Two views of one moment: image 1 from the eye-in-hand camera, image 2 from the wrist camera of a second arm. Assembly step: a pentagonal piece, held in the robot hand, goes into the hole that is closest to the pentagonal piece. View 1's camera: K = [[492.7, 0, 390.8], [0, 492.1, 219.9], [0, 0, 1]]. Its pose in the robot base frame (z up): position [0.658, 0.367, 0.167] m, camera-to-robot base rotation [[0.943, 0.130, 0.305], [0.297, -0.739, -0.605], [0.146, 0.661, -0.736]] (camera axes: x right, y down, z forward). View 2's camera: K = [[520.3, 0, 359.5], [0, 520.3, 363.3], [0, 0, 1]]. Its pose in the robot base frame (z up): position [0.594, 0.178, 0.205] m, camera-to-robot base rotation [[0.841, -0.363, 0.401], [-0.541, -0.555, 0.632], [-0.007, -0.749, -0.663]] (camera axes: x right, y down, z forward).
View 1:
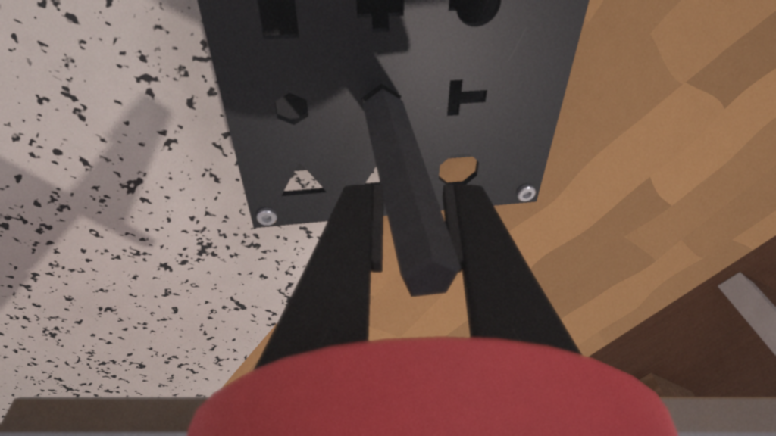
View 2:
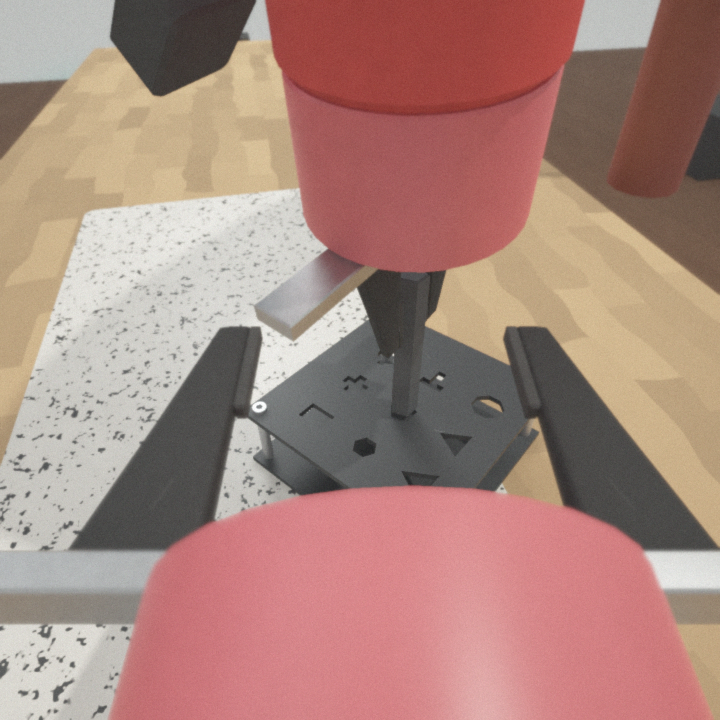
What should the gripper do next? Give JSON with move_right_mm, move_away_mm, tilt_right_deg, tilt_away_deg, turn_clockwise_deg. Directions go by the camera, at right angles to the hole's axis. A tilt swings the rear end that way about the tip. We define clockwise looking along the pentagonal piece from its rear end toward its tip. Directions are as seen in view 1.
{"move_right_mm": 0.0, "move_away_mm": 0.0, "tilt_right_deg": 0, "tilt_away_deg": 0, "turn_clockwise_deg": 0}
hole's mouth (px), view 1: (381, 103)
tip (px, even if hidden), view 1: (382, 106)
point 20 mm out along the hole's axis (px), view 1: (391, 139)
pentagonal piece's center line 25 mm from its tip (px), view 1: (395, 154)
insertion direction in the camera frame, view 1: [-0.15, -0.66, 0.74]
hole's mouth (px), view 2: (402, 411)
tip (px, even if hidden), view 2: (402, 407)
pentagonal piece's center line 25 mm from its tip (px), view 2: (405, 365)
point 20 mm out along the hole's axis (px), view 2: (404, 378)
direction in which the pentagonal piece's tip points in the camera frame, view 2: [0.00, 0.75, 0.66]
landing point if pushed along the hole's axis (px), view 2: (402, 411)
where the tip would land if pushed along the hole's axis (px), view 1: (381, 103)
